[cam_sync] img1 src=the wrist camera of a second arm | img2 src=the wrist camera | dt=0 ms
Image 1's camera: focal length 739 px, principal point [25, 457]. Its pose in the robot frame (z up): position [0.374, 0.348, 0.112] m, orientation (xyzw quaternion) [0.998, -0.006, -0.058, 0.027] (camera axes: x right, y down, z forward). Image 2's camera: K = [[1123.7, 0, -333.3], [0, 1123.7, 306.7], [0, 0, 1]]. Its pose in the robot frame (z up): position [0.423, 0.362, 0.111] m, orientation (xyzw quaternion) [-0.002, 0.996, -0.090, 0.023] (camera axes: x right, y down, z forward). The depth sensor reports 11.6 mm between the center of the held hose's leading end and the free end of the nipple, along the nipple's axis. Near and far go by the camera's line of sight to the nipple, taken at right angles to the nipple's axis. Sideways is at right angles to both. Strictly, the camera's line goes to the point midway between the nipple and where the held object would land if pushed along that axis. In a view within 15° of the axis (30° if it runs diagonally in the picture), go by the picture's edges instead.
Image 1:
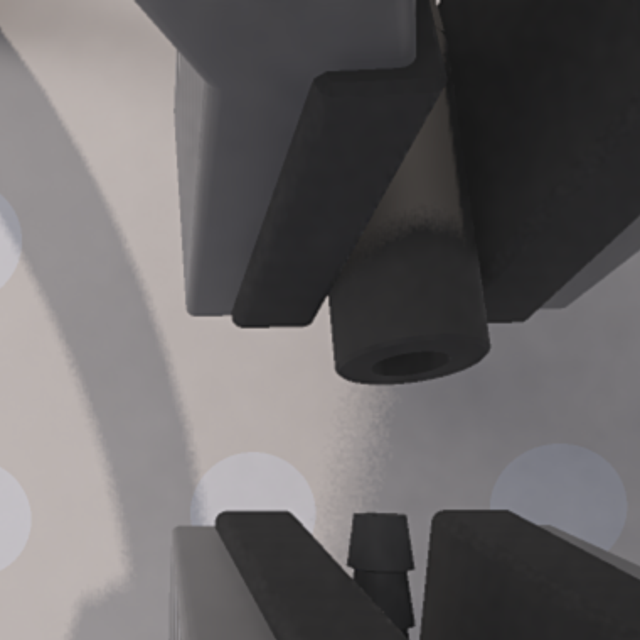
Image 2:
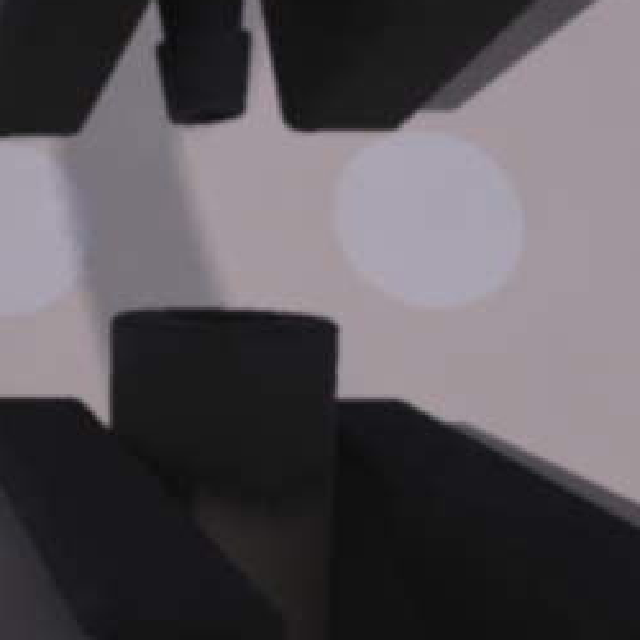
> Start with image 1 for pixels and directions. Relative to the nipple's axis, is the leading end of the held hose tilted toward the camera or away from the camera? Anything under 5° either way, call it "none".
Toward

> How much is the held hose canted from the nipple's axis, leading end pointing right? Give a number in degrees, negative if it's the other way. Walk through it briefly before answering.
Leading end at [410, 364]
10 mm back along its center line: [396, 244]
If it were straight, that would be at [408, 232]
The difference has a component of 12.5 px left
At about 14.54 px/mm, that's 12.5 / 14.54 = 0.9 mm
Its rear end leans asin(0.9 / 10) = 5° that way, so its leading end points right
Answer: 5

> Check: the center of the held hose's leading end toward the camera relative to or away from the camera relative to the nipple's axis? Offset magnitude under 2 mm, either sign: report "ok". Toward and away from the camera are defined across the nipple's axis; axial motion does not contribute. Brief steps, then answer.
Image 1: leading end at [410, 364], nipple at [379, 514]
Image 2: leading end at [221, 316], nipple at [206, 116]
Let g be the gap along the axis, d the offset away from image 1's camera, and s the offset to the right in image 1
s ≈ 2.2 mm
In image 1 it looks 11.4 mm out along the axis: 1.0 g + 0.07 d = 11.4
In image 2 it looks 0.1 mm across the axis (right is positive): -0.69 d - 0.73 s = 0.1
Solving: g = 11.6 mm, d = -2.5 mm
Answer: Toward

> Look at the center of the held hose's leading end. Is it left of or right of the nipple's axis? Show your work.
Leading end at [410, 364], nipple at [379, 514]
Gap along the axis ≈ 11.6 mm
Pushed straight on, it lands at [411, 517]
Its miss has a component of 32.0 px right
Scale that way ≈ 14.26 px/mm
Offset = 32.0 / 14.26 = 2.2 mm
Answer: Right
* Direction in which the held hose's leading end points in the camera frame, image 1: [-0.01, 0.97, -0.22]
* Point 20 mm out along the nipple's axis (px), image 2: [226, 480]
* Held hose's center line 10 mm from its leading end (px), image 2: [214, 506]
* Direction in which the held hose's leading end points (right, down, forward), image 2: [-0.02, -1.00, -0.10]
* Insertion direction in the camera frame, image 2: [0.01, -0.99, 0.12]
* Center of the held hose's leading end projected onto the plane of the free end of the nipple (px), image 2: [208, 98]
